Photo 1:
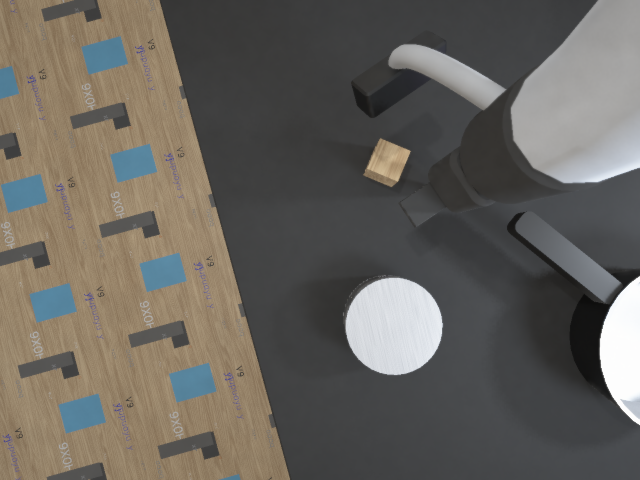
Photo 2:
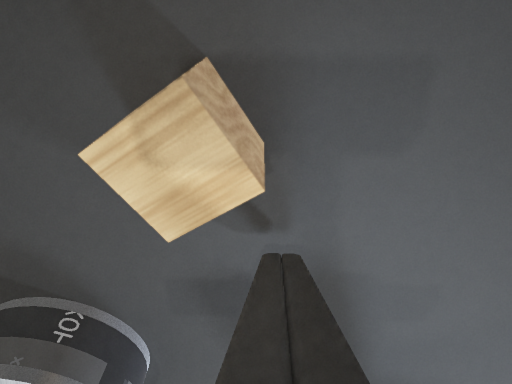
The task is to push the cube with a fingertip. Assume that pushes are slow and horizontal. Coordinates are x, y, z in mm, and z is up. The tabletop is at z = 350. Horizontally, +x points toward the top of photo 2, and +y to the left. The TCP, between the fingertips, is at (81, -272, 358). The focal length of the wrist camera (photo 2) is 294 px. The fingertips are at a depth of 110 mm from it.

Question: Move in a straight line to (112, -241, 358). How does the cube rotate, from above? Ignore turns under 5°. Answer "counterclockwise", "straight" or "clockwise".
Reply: clockwise

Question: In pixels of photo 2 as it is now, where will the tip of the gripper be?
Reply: (188, 185)
